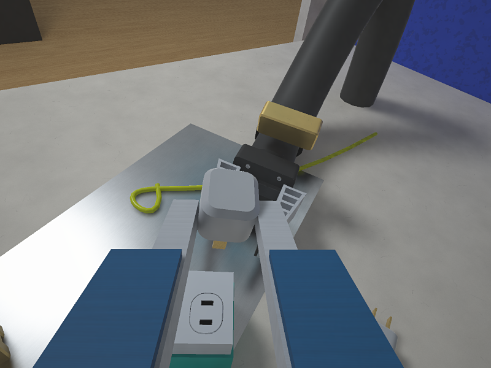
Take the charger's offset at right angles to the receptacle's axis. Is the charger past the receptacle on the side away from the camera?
Yes
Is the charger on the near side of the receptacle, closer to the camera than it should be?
No
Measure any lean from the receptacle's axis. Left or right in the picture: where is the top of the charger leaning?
Right
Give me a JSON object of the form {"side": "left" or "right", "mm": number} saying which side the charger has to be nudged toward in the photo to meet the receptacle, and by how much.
{"side": "left", "mm": 3.7}
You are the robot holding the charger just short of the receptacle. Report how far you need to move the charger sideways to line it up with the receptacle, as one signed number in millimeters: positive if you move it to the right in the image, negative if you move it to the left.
-3.7 mm
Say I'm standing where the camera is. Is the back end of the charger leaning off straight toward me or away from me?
Toward
